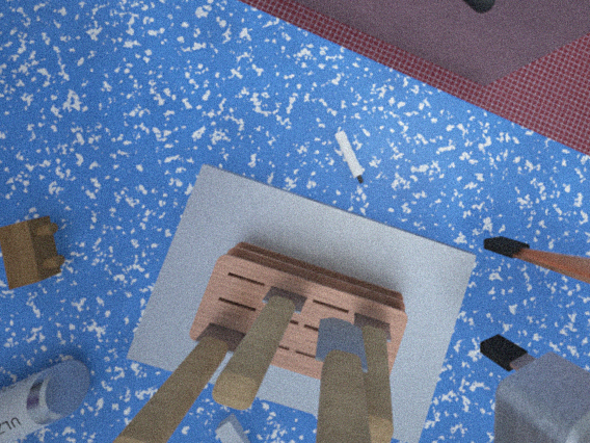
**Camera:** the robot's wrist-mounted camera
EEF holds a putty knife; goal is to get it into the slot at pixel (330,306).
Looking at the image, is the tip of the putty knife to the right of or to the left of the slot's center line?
right
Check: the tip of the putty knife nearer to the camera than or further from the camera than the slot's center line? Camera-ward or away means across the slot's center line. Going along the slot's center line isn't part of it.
nearer
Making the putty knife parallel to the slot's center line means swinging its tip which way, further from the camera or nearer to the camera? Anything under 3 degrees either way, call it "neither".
nearer
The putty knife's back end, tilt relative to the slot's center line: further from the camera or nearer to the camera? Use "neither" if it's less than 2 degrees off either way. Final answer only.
nearer
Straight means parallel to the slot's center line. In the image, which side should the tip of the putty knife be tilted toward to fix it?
Right
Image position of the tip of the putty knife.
(340, 319)
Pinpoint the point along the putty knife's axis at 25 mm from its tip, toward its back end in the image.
(341, 340)
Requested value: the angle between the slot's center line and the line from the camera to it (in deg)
27 degrees
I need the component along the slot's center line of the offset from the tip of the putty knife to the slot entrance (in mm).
30 mm
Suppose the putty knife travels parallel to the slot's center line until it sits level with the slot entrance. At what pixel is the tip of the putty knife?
(344, 296)
